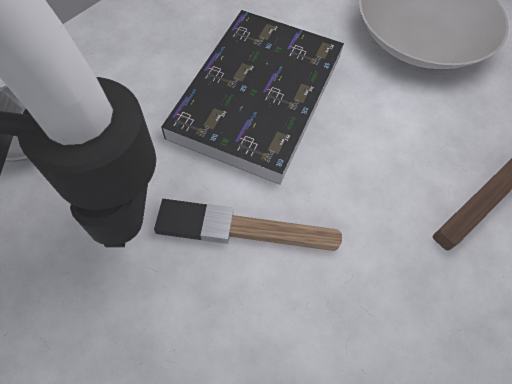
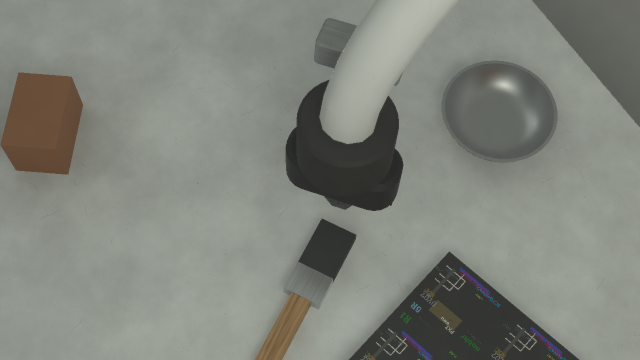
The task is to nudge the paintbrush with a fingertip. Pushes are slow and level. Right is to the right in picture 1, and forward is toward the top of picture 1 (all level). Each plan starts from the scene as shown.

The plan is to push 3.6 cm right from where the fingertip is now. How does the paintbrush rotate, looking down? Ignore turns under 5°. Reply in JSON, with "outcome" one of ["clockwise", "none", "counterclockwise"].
{"outcome": "none"}

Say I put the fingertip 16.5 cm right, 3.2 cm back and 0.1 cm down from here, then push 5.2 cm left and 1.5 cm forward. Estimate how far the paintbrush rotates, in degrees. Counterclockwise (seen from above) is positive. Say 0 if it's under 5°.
0

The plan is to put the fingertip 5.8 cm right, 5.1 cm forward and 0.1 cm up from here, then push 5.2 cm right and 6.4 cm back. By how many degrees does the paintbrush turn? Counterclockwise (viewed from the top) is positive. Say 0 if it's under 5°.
0
